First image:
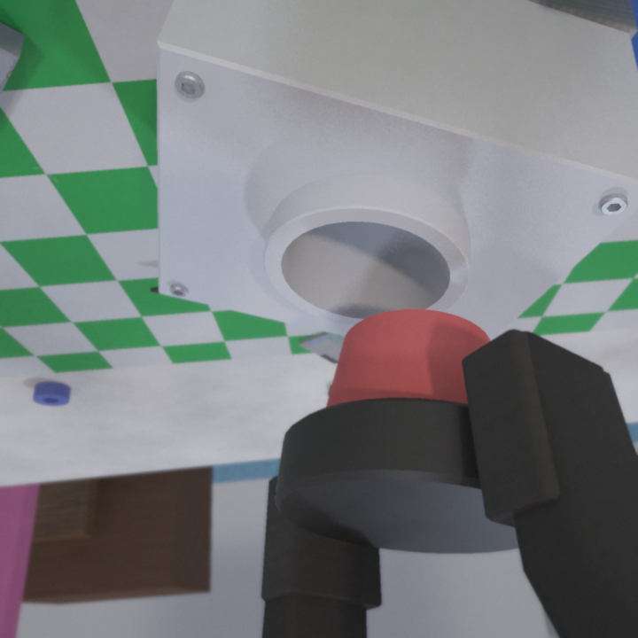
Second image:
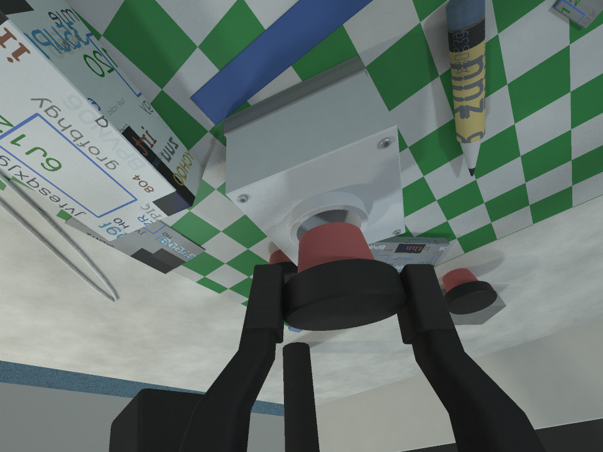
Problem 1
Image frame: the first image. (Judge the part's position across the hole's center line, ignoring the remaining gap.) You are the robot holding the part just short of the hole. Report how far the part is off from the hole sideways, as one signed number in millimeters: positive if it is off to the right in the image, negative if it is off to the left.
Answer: +11.5 mm

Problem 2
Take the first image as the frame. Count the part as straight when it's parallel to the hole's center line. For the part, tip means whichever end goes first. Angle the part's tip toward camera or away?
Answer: toward

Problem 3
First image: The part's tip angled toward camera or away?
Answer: away

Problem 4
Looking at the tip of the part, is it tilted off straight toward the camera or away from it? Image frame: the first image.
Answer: Away

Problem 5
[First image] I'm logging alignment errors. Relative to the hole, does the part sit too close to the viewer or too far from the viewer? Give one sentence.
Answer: It sits too far from the viewer.

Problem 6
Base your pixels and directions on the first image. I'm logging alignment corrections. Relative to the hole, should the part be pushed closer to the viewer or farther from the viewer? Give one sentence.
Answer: It should be pushed closer to the viewer.

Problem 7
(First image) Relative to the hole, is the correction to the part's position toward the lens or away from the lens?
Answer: Toward the lens
